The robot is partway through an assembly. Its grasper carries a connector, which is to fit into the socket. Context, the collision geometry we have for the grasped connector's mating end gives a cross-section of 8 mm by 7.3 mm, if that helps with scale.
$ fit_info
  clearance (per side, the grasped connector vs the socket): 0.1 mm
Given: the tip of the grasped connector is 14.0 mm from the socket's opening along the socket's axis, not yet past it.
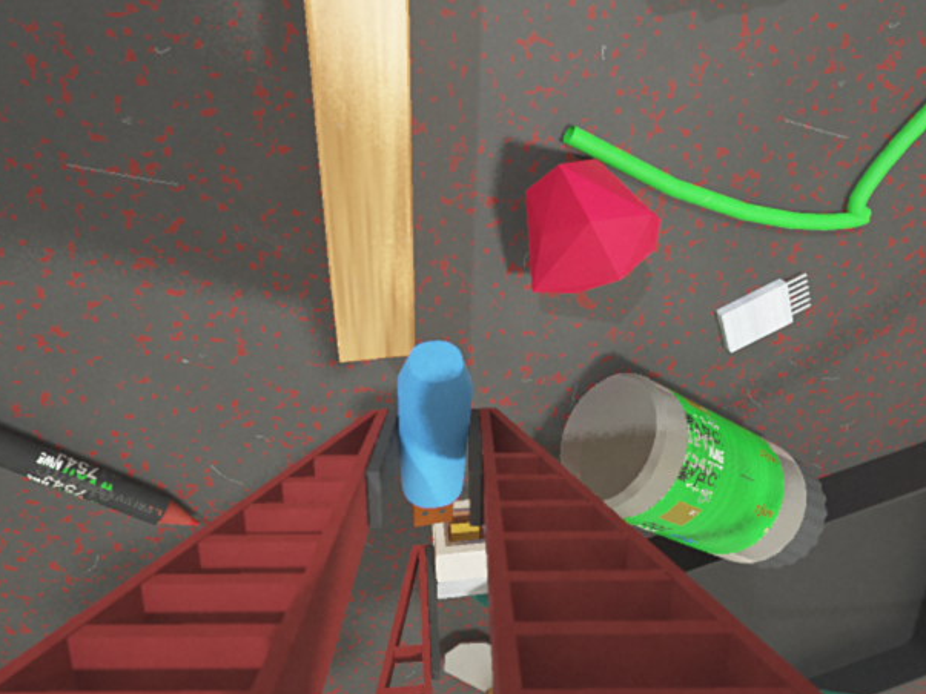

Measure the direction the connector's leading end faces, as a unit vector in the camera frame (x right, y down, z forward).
[-0.05, 0.64, 0.76]
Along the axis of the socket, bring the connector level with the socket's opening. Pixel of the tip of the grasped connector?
x=432, y=540
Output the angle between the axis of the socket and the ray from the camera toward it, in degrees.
29
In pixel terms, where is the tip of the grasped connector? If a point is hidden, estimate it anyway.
x=430, y=508
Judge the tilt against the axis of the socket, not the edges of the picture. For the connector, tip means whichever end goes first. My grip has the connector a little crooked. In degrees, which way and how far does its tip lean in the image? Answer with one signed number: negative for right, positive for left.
2°
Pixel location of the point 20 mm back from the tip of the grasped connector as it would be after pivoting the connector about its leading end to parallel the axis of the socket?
x=428, y=454
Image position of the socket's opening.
x=465, y=525
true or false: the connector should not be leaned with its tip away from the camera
true
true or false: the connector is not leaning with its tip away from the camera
false
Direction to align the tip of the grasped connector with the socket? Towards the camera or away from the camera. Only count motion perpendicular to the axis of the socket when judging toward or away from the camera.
Away
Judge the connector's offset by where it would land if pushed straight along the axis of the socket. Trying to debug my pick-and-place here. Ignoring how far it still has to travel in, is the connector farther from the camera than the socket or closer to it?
Closer
